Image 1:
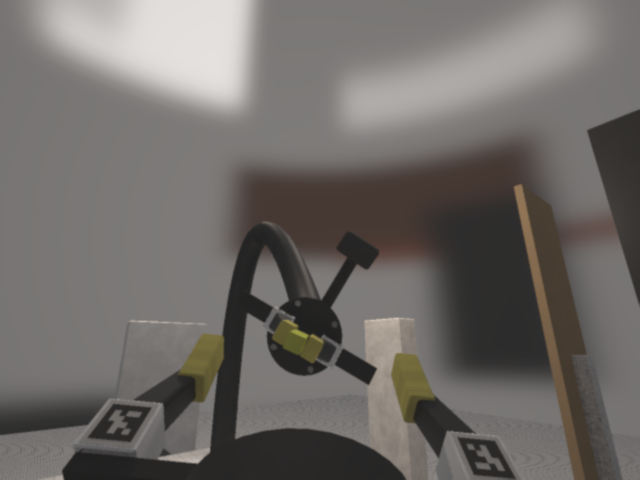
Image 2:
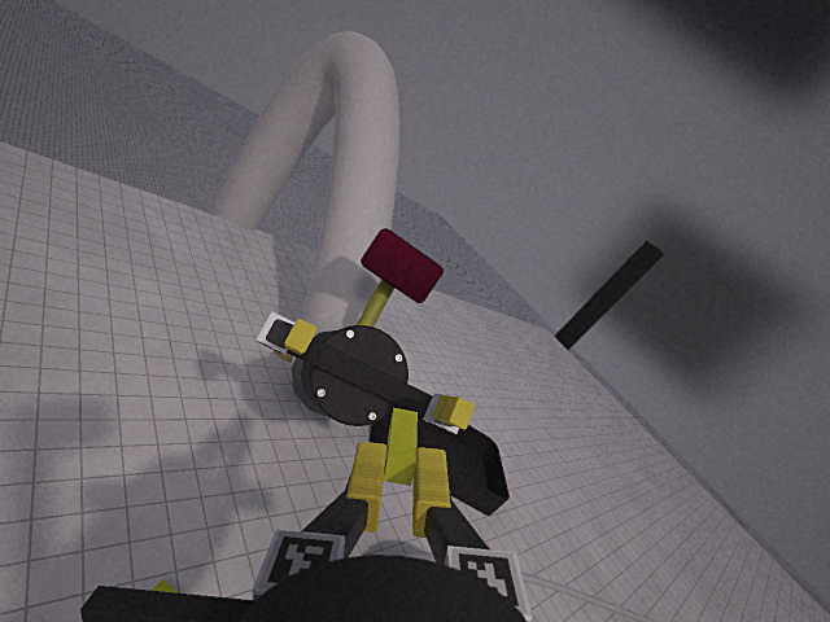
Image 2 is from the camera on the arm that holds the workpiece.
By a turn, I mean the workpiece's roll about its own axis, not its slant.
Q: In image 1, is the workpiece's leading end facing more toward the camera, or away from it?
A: toward
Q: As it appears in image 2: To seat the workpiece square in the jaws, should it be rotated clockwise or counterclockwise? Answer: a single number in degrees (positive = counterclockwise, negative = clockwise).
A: 6
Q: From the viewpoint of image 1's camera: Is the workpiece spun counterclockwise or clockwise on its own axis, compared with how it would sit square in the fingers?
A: counterclockwise
